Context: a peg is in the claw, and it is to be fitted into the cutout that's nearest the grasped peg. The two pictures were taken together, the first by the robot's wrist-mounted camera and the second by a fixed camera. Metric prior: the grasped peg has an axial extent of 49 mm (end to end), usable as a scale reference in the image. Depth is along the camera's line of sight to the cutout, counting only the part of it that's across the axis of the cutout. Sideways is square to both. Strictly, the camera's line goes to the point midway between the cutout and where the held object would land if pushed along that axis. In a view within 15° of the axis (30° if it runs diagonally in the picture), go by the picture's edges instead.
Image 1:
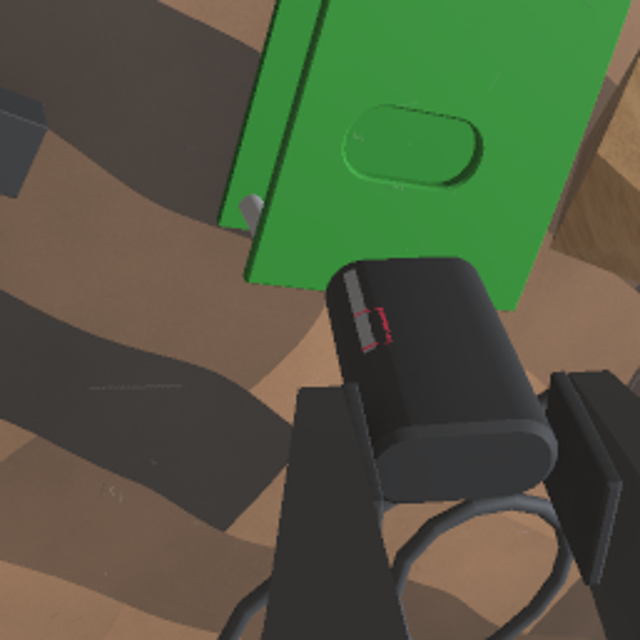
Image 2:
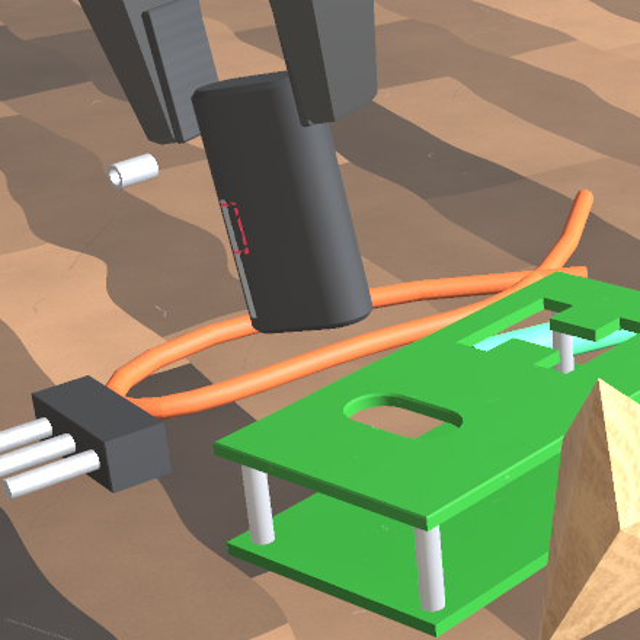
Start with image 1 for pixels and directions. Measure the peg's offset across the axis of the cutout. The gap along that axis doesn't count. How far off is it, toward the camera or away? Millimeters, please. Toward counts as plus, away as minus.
-4.4 mm
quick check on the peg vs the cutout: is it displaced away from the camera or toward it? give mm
away from the camera, 4.4 mm
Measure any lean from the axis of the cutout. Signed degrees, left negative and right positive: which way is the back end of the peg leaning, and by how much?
-7°
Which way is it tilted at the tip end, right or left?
right
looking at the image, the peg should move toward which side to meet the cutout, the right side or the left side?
the right side
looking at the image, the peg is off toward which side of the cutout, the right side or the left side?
the left side
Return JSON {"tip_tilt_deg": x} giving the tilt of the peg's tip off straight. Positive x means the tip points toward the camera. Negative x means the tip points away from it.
{"tip_tilt_deg": -9}
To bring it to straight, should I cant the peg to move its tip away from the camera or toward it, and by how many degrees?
Tip toward the camera, 9°
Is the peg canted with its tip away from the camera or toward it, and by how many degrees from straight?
Tip away from the camera, 9°
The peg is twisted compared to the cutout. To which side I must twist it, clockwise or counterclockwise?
Clockwise
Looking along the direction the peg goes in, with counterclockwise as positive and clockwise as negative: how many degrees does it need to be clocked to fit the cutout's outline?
-16°
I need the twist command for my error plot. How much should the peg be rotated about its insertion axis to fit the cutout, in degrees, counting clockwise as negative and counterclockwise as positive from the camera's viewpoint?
-16°
